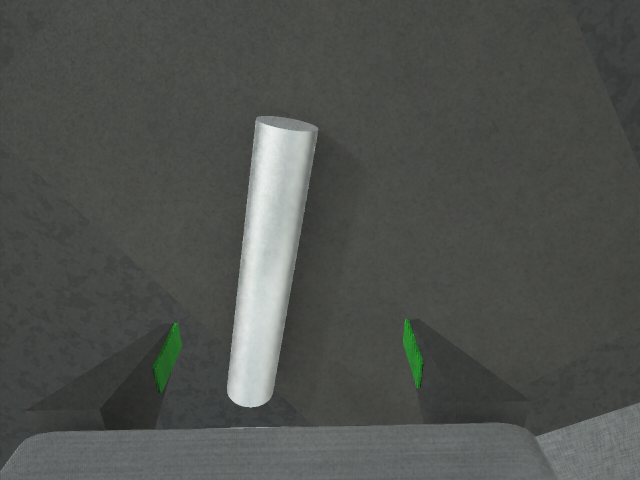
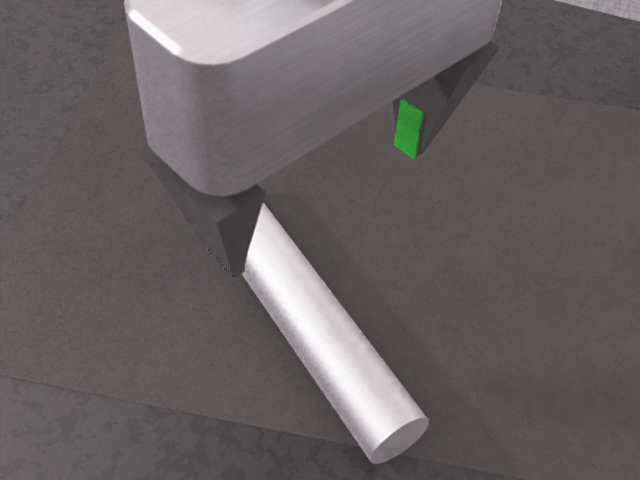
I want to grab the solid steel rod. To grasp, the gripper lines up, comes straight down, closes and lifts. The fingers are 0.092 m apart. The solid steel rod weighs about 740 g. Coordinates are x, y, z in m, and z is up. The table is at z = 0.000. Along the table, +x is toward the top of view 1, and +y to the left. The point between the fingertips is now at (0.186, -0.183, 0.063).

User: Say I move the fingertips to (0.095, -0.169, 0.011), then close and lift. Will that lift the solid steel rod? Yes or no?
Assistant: No

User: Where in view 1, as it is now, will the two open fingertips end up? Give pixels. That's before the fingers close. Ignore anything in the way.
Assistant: (202, 399) and (351, 396)

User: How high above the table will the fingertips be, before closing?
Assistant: 0.011 m
